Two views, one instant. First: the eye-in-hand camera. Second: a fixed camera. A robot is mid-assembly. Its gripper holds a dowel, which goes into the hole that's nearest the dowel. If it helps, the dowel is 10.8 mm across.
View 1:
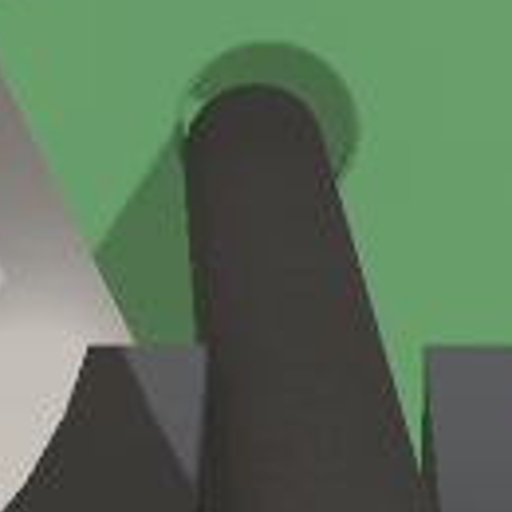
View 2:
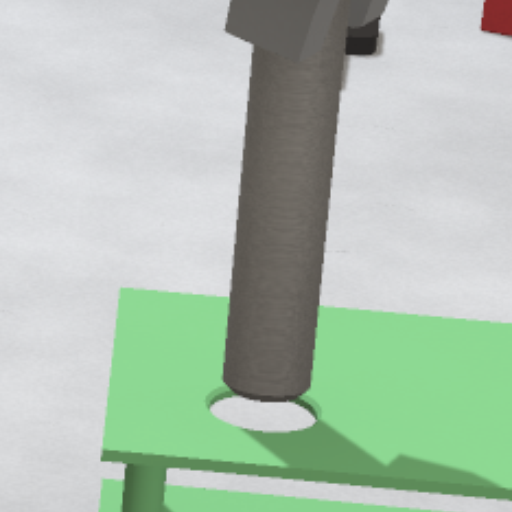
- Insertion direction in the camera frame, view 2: [-0.06, 0.90, 0.42]
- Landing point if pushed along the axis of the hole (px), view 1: (254, 136)
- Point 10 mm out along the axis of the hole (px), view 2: (272, 332)
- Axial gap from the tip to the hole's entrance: 2.6 mm
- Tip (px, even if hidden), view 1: (253, 149)
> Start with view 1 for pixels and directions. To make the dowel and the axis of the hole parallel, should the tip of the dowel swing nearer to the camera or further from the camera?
Nearer
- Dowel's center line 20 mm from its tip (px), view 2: (280, 233)
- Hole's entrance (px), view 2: (263, 406)
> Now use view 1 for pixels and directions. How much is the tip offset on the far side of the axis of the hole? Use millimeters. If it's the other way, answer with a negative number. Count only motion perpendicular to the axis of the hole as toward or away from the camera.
+0.5
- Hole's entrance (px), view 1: (266, 131)
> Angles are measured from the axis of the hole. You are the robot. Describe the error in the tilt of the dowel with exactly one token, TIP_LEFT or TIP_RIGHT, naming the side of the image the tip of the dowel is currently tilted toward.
TIP_LEFT
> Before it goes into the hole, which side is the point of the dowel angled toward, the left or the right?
It's angled toward the left.
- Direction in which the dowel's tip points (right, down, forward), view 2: [-0.05, 0.94, 0.33]
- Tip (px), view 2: (265, 391)
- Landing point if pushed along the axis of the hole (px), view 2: (263, 410)
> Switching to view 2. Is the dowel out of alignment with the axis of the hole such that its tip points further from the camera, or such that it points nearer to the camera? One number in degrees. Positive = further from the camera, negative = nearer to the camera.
-6.0
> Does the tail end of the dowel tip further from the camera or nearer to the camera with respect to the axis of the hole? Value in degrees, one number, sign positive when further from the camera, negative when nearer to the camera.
+6.0
